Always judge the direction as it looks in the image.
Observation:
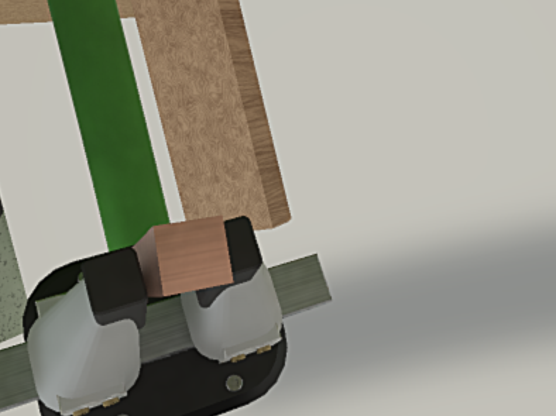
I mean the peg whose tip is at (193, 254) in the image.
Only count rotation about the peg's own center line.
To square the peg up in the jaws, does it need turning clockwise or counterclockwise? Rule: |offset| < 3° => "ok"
Counterclockwise
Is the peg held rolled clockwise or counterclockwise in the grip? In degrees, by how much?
Clockwise, 6°
